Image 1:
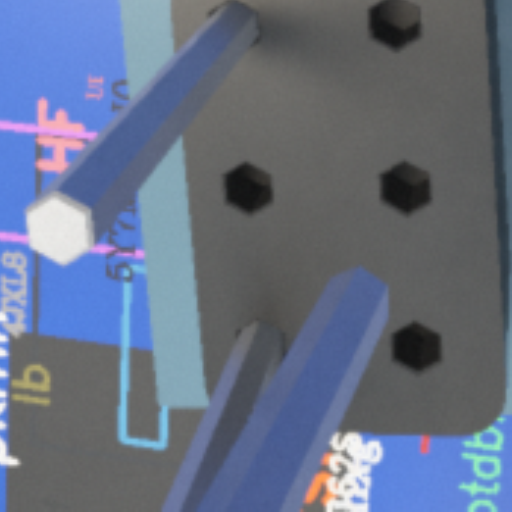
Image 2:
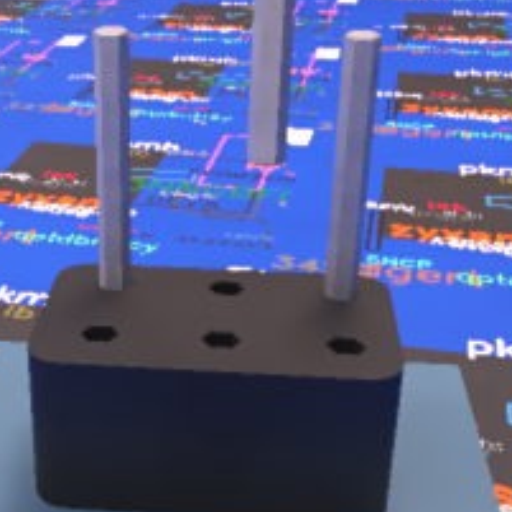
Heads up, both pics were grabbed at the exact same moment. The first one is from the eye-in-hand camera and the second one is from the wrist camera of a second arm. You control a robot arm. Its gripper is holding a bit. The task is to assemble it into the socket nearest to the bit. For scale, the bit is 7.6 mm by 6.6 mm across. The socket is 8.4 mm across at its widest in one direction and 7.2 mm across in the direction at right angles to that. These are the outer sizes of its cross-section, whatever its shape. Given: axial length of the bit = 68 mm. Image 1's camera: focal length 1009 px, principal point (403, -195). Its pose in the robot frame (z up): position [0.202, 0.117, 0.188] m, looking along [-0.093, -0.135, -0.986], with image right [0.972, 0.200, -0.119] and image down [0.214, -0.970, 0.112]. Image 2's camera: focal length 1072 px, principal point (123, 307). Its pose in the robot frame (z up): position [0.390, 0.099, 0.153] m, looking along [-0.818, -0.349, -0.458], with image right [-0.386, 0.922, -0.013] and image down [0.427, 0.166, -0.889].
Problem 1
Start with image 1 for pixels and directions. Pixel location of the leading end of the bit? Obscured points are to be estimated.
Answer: (360, 294)
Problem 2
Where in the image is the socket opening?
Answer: (405, 188)
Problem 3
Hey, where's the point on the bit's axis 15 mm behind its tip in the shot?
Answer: (315, 383)
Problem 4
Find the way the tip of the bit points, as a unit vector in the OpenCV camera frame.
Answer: [0.26, -0.12, 0.96]
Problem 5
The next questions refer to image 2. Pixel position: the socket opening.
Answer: (221, 338)
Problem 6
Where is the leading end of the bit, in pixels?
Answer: (266, 163)
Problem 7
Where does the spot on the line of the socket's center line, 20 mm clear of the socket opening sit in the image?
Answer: (224, 252)
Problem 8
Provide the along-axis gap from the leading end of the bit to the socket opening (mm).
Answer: 39.1
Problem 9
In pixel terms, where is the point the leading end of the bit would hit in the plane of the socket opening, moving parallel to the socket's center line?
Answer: (257, 340)
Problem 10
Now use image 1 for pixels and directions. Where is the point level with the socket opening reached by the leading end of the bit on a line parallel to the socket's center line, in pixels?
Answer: (402, 141)
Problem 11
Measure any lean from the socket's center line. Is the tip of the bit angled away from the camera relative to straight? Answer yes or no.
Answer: no
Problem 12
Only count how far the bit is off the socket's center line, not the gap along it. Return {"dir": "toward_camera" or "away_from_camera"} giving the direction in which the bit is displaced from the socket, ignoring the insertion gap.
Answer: {"dir": "toward_camera"}
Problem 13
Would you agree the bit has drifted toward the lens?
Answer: Yes
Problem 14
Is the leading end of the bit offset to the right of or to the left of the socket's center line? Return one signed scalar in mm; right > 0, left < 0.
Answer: -2.2
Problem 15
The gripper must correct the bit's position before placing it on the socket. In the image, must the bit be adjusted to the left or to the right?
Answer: To the right
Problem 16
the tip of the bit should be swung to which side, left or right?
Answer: left
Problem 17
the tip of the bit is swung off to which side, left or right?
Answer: right
